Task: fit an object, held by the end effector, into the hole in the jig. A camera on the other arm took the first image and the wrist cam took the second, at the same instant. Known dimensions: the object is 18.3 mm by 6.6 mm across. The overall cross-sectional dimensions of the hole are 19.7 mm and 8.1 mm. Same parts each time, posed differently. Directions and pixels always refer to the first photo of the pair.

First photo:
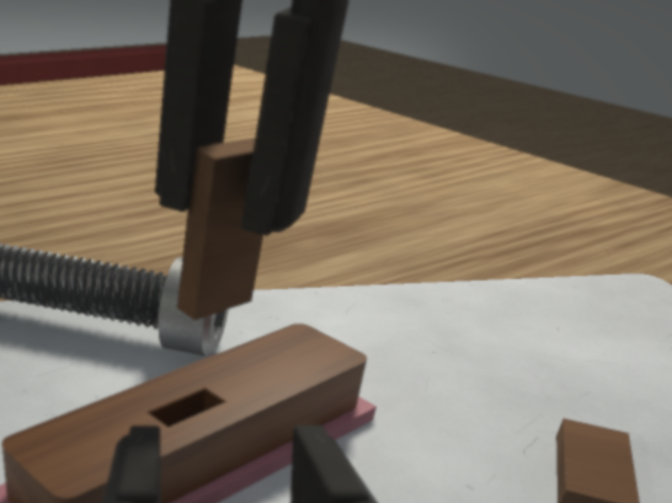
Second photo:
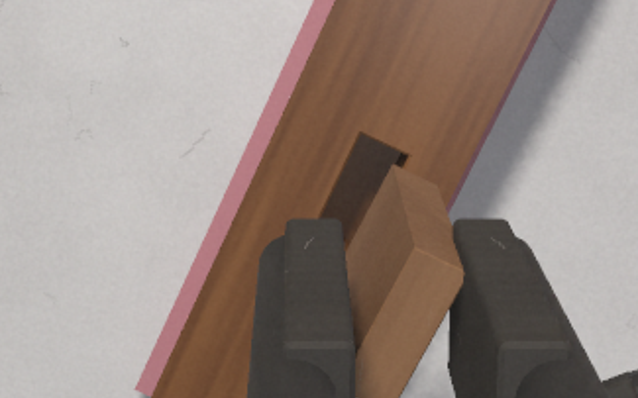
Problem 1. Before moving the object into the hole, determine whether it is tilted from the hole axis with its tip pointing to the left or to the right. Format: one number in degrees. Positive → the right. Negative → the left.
-3

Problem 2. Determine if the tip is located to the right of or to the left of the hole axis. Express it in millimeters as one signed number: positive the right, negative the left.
4.8

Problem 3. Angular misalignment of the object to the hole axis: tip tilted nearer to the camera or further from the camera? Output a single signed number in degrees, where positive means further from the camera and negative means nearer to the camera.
3

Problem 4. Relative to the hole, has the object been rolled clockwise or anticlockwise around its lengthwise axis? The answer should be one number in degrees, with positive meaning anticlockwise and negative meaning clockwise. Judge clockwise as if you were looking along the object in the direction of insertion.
-2

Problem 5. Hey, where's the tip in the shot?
[214, 305]

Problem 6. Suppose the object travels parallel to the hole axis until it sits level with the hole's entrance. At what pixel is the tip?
[205, 406]

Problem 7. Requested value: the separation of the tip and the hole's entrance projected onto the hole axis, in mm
29.0

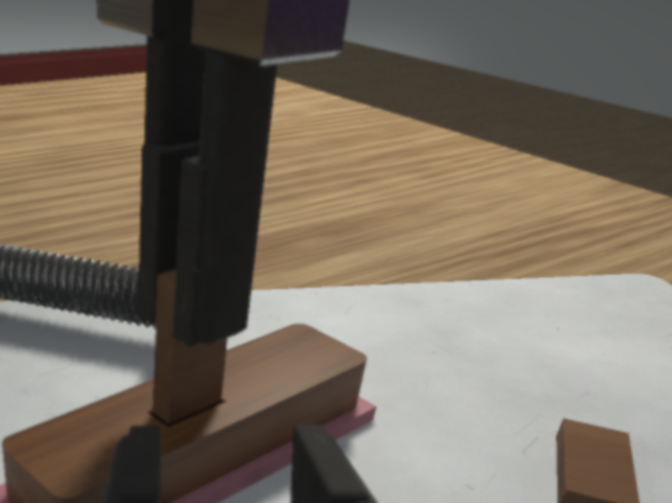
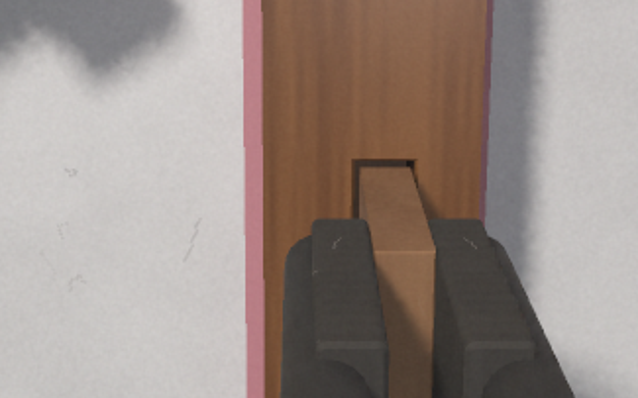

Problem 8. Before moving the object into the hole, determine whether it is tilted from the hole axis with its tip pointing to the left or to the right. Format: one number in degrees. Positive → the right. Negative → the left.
0

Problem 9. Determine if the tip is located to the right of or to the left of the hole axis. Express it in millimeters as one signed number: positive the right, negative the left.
0.0

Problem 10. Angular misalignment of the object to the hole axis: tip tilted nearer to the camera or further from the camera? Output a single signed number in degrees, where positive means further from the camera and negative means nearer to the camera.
0

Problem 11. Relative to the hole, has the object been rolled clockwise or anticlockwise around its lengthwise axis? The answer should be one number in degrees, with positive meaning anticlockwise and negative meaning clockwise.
0

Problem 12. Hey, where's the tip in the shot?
[187, 406]

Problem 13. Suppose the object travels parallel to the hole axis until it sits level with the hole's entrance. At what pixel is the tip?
[187, 406]

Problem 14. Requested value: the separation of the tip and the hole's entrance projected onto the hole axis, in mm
0.1

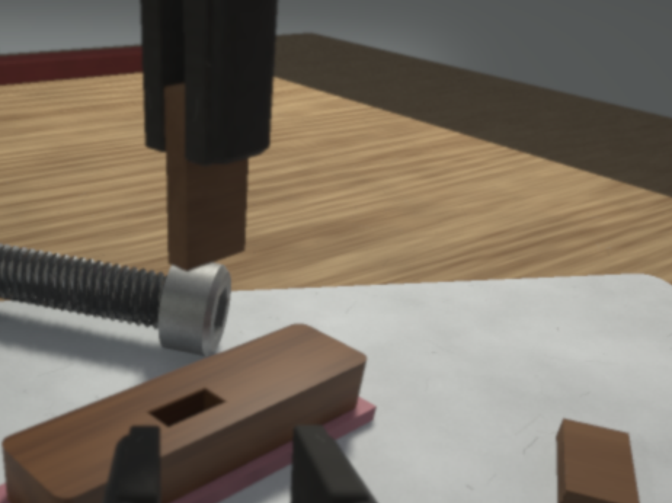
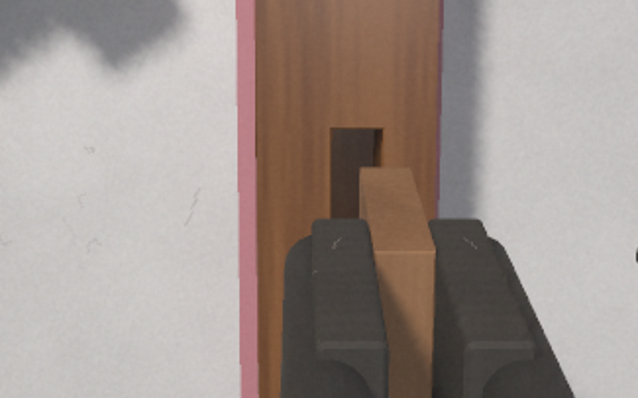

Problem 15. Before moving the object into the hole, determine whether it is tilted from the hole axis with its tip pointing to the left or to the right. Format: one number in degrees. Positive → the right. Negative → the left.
4

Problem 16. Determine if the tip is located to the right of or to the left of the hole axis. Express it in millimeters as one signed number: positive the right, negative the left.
2.1

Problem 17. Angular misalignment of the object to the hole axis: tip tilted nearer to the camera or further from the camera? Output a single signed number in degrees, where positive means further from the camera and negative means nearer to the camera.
0

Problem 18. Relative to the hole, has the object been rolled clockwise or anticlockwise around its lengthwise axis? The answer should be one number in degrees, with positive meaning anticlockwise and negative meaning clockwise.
0

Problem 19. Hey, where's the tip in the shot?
[207, 257]

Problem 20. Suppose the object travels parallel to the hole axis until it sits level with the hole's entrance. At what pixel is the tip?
[195, 403]

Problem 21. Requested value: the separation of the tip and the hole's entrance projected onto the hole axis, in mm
40.6
